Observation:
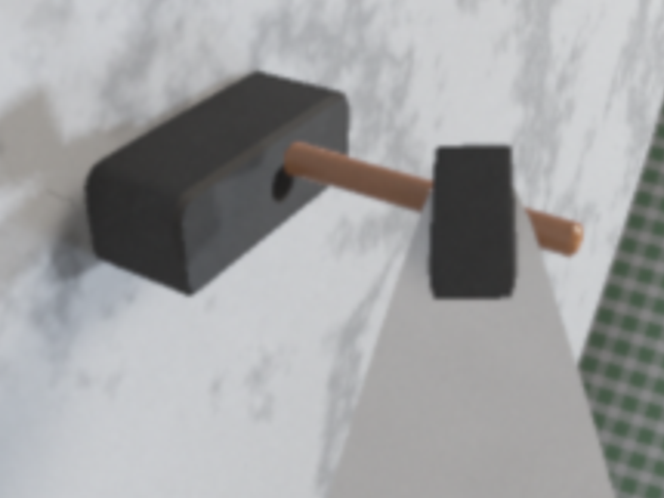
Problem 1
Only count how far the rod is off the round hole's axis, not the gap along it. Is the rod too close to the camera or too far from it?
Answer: Too close

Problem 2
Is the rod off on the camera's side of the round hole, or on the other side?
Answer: the camera's side

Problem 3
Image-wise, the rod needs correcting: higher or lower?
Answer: Lower
